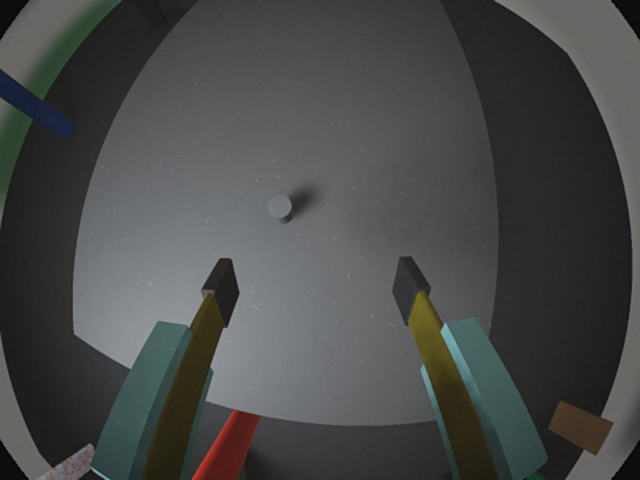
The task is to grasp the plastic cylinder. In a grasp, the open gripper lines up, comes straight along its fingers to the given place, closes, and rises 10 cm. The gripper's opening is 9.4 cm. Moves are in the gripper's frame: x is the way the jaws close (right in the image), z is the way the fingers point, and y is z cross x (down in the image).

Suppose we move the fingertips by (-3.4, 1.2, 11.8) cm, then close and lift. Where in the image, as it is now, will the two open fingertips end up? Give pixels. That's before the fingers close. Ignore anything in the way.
(239, 219) and (327, 217)

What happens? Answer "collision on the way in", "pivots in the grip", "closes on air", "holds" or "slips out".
holds
